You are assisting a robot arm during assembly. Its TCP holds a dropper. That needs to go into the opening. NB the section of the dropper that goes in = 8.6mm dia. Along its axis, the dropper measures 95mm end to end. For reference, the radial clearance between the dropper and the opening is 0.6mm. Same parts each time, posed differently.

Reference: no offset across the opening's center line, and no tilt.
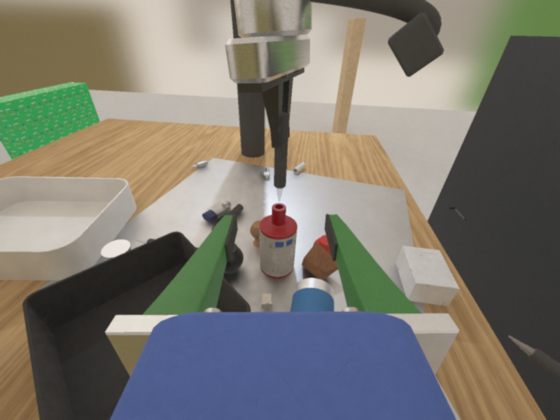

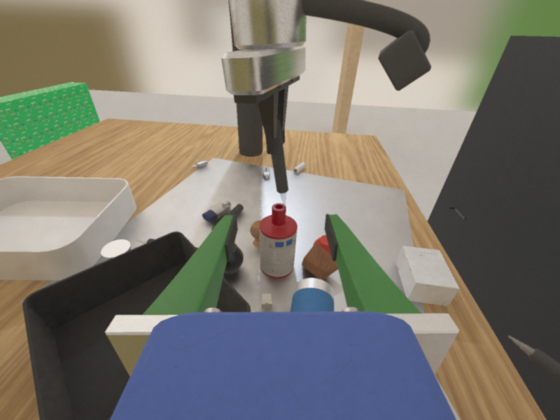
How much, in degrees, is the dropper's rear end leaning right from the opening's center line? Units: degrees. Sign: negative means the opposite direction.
-9
